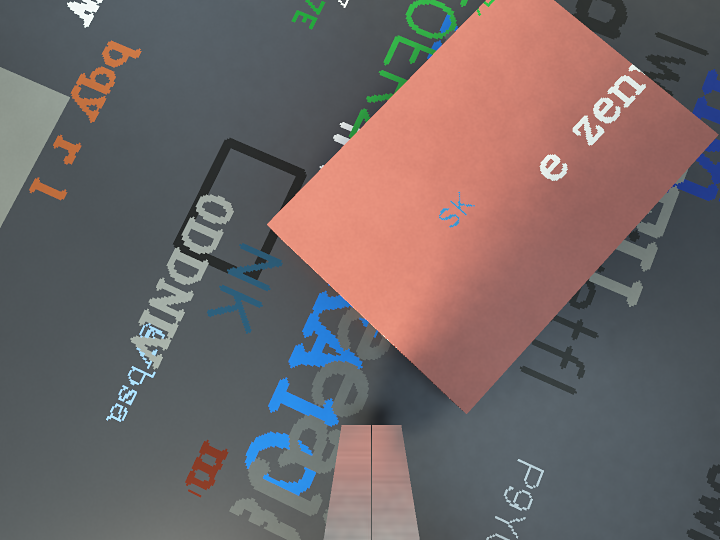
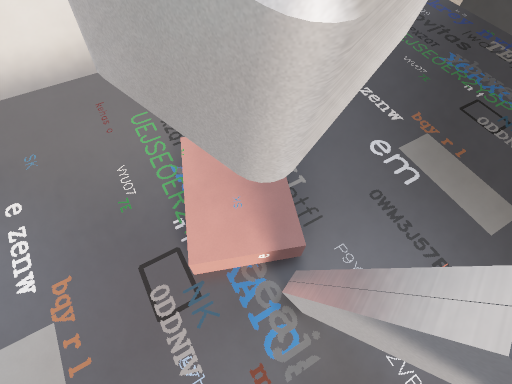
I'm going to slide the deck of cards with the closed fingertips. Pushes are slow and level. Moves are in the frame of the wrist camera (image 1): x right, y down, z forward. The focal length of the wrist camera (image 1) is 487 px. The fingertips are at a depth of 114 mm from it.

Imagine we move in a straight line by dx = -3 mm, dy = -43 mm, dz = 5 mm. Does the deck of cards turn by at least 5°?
Yes

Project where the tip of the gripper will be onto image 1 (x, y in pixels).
(356, 265)
